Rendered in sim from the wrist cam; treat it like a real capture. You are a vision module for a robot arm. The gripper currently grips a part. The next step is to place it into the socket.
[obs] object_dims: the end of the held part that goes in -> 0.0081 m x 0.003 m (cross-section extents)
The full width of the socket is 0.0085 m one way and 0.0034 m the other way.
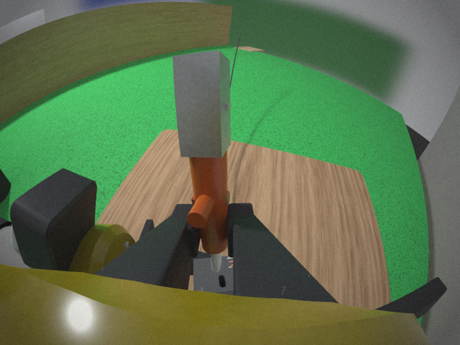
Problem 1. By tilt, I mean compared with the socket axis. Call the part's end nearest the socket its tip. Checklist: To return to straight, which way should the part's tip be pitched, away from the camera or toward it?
The tip should be pitched 2.6° toward the camera.

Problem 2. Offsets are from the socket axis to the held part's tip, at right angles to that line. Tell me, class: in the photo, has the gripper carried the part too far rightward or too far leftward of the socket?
It has carried it too far leftward.

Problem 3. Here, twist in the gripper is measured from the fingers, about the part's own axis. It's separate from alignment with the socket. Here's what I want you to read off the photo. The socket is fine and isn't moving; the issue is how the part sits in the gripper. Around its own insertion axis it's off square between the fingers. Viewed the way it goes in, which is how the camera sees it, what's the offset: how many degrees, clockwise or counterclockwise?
9.2 degrees clockwise

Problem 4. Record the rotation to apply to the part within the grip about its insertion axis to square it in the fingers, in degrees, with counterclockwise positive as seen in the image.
+9.2°

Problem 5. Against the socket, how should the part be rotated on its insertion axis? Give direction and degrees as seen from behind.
Anticlockwise 17.7°

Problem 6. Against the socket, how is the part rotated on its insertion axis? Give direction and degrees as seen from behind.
Clockwise 17.7°

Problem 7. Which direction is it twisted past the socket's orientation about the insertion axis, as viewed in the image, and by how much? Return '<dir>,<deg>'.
clockwise,17.7

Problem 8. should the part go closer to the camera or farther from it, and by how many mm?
farther from the camera, 3.5 mm
